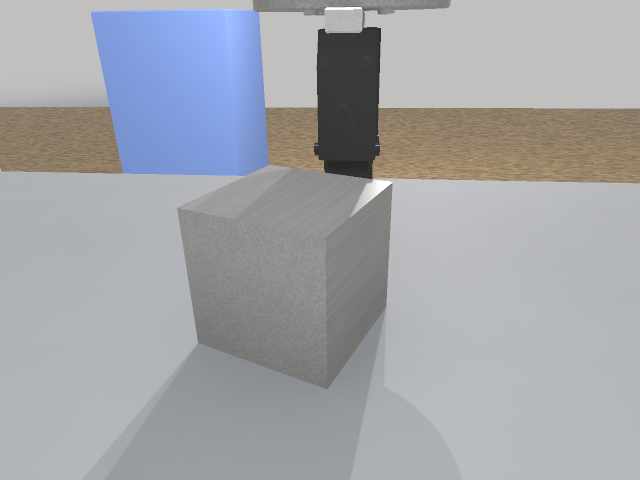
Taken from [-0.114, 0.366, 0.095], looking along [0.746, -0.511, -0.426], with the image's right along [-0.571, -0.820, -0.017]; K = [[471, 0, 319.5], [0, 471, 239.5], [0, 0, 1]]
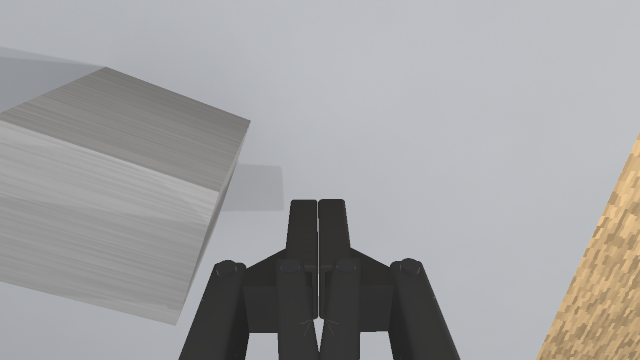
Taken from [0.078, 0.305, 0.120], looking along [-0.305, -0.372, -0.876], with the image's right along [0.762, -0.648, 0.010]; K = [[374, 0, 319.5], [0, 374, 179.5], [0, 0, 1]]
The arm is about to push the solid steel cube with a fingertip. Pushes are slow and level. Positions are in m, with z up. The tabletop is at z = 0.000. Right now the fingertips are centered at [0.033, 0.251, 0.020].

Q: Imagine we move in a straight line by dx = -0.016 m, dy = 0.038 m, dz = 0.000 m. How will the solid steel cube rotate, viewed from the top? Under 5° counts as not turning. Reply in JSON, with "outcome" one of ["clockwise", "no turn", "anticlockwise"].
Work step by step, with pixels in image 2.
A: The push goes from [317, 223] to [196, 172].
In image 2, it goes mostly left.
The center of mass is at [139, 189]. Projected to the push's height, it's at [144, 183].
The push's line passes above the center of mass.
Pushing left, above the center of mass, turns it counterclockwise.
Answer: {"outcome": "anticlockwise"}
